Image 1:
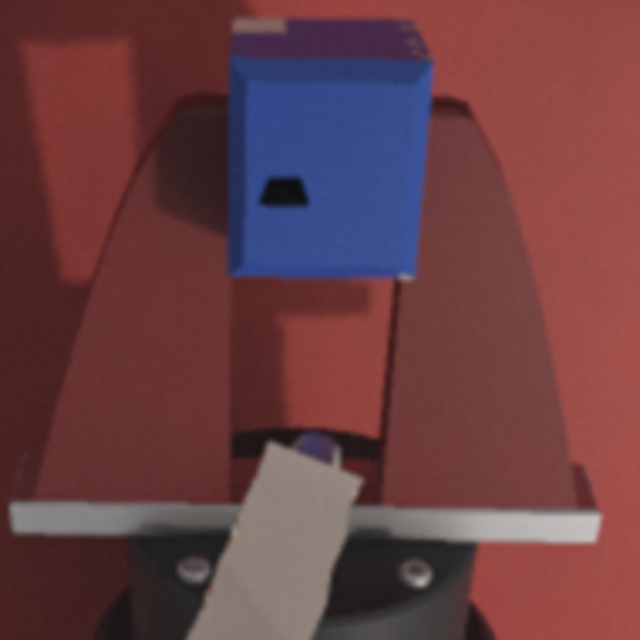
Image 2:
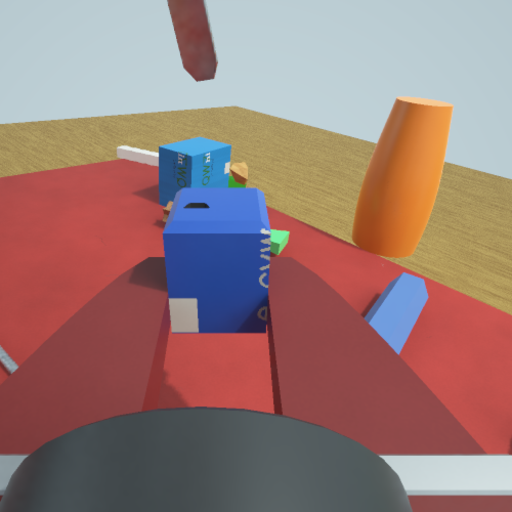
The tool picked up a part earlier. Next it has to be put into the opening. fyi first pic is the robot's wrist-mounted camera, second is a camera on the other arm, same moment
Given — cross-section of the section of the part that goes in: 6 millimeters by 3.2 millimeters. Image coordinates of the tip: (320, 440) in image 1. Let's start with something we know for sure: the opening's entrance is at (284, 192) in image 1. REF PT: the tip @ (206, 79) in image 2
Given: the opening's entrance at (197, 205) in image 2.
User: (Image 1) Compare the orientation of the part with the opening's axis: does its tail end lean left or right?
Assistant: left
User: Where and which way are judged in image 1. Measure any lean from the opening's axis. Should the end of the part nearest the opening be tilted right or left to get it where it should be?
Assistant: left
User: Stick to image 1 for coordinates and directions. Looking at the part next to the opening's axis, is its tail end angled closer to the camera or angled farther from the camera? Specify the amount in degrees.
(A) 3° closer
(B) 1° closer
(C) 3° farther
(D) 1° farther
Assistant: C
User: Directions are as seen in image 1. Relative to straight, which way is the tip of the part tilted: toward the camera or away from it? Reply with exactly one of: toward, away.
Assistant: toward
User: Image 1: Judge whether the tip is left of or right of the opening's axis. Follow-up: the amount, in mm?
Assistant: right, 2 mm
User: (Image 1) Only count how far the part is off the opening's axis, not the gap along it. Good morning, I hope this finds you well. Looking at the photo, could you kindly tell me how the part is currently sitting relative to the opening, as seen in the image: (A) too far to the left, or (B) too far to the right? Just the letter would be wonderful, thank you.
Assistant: B
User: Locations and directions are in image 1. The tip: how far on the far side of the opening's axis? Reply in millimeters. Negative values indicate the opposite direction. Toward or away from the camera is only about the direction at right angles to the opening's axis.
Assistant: 19
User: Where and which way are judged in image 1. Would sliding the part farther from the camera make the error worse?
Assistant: Yes
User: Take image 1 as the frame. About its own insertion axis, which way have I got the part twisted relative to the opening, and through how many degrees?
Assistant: Clockwise, through 18 degrees.
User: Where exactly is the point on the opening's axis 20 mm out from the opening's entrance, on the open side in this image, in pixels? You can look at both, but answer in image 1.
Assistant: (286, 241)
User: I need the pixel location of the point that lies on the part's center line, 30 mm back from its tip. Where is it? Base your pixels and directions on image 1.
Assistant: (268, 588)
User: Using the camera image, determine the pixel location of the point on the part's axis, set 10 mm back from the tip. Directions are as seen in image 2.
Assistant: (191, 9)
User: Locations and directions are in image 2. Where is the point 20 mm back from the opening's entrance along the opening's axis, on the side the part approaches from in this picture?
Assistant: (193, 119)
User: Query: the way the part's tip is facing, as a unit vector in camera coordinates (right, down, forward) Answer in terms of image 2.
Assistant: [0.20, 0.81, 0.55]
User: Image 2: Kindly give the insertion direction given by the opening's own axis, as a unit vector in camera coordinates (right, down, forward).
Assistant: [0.00, 0.87, 0.49]
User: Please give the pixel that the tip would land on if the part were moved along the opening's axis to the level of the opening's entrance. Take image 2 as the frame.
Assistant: (211, 241)
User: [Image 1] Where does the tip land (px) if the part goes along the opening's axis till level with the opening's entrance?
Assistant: (313, 344)
